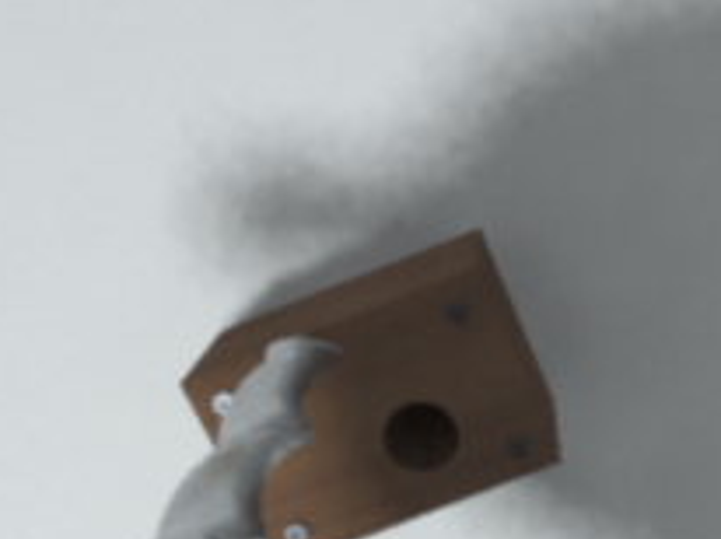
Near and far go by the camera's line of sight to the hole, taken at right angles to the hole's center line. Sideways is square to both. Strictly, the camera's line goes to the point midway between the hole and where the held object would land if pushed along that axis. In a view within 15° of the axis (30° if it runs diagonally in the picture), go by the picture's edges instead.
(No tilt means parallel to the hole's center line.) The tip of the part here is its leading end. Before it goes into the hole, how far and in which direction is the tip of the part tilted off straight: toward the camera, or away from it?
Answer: 4° toward the camera
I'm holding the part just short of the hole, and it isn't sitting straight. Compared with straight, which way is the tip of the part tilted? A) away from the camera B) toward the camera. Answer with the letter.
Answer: B
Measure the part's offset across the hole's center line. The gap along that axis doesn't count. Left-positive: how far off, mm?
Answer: 20.8 mm
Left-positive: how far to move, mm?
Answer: -20.8 mm
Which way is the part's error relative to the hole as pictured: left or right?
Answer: Left
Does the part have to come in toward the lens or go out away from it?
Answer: out
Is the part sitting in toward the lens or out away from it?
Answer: in
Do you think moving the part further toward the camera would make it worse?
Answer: Yes
